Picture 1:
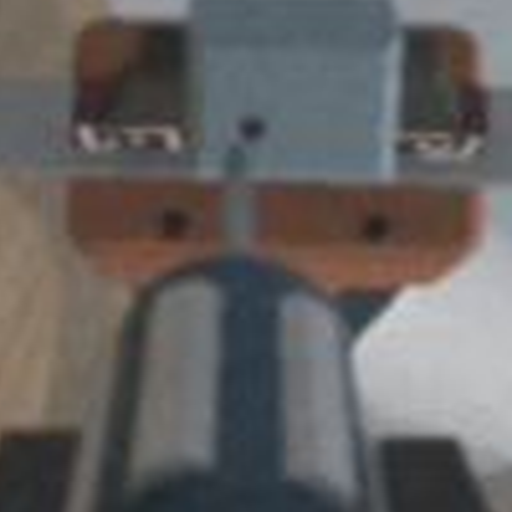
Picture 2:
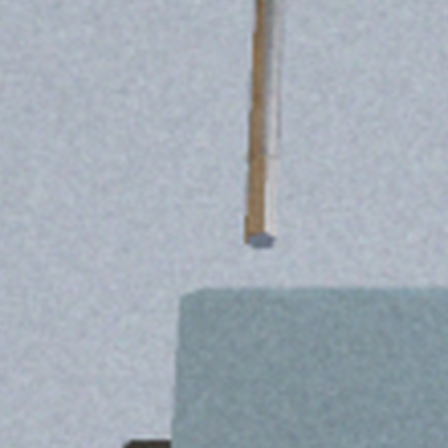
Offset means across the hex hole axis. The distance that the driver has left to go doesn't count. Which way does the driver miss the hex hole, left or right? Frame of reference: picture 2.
left

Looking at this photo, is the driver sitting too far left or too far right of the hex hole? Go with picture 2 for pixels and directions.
It's sitting too far left.

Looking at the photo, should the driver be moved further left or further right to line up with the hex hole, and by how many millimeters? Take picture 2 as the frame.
Further right, 1.4 mm

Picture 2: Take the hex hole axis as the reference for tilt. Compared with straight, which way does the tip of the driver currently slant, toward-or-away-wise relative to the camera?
Toward the camera

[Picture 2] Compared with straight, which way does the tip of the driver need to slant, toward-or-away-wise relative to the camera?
Away from the camera

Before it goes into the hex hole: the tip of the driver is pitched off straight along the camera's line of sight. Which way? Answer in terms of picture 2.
Toward the lens
